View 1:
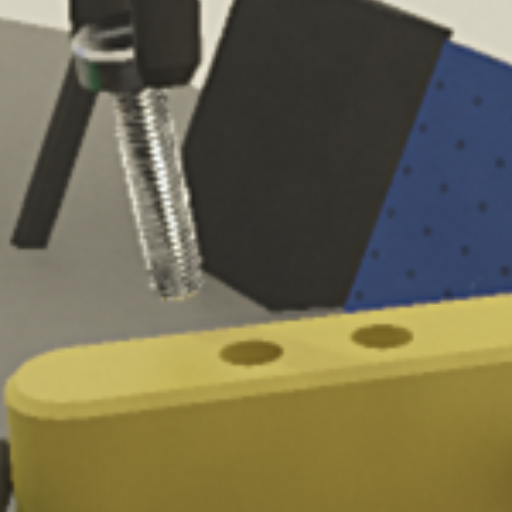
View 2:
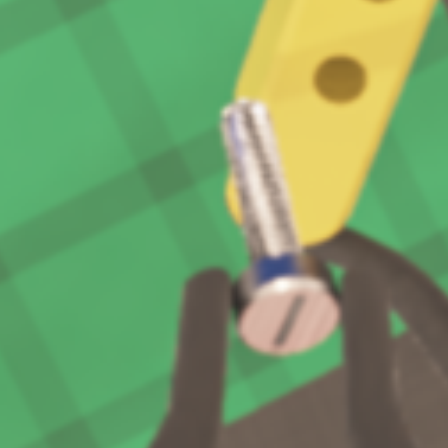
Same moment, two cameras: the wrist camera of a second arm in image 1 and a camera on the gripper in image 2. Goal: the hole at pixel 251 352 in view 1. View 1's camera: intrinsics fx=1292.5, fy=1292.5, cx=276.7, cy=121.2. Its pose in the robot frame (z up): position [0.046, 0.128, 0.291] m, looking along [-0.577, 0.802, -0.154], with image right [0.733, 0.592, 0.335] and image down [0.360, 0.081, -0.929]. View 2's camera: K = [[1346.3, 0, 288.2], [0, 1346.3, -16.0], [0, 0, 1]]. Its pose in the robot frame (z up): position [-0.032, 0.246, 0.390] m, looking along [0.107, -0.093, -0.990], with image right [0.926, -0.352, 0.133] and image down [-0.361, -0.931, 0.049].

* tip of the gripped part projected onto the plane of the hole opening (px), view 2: (246, 98)
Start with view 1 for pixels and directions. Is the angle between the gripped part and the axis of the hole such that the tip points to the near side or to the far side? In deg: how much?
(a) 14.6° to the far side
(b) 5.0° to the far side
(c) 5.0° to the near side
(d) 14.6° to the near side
a
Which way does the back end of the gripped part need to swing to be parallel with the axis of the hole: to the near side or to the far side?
far side
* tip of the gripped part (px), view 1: (178, 286)
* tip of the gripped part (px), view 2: (245, 116)
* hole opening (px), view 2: (340, 79)
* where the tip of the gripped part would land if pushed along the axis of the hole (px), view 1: (180, 324)
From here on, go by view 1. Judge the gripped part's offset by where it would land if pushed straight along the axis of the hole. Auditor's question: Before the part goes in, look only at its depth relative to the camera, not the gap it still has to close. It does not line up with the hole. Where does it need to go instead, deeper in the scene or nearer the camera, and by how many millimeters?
Nearer the camera, 8 mm
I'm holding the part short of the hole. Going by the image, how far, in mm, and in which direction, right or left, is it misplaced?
6 mm, left
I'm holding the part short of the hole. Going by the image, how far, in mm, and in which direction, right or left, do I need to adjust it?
6 mm, right
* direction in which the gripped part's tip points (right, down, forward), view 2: [-0.17, -0.58, 0.80]
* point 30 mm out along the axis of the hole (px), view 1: (237, 23)
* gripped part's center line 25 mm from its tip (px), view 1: (129, 50)
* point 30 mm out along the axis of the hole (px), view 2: (351, 245)
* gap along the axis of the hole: 4 mm
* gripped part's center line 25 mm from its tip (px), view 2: (286, 304)
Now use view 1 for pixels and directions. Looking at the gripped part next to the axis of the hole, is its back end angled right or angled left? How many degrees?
left, 6.5°
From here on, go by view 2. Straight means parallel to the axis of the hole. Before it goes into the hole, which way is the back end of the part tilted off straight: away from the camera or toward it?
The back end is tilted 12.7° away from the camera.
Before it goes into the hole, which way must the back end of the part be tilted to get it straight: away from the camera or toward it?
The back end must be tilted 12.7° toward the camera.
